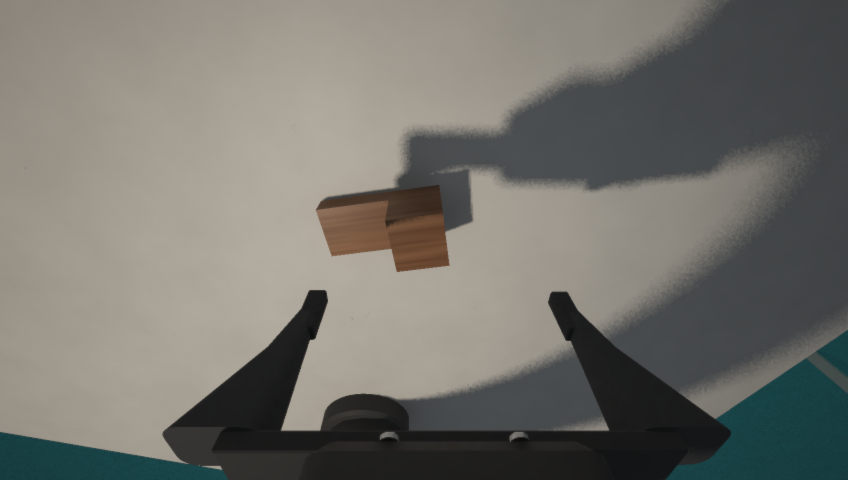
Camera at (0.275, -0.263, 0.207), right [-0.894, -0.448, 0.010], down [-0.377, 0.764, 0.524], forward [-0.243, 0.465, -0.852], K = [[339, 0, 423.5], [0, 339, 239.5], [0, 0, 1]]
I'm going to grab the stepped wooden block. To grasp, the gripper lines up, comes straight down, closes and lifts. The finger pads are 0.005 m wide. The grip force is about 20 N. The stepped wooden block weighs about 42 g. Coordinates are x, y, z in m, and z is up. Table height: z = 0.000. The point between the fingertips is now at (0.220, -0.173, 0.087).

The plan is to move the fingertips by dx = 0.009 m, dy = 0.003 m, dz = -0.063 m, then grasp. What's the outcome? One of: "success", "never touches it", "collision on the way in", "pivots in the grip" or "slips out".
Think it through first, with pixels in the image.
Open fingertips: (334, 226) and (500, 228)
Their height above the table: 0.024 m
Way in: clear.
The fingers overlap it by 0.017 m from their tips.
Width at the pads: 0.033 m
Once gripped, the pads press on it about 10° from head-on.
Weight: about 42 g
Center of mass: (398, 226), 0.013 m horizontally from the middle of where it's gripped
The pads can hold that.
Answer: success

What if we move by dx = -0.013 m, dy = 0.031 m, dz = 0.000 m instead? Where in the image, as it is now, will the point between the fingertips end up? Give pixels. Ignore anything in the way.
(432, 345)

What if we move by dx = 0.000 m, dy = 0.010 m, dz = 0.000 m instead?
(429, 310)

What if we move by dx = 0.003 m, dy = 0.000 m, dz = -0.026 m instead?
(431, 262)

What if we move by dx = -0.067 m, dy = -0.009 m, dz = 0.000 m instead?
(564, 329)
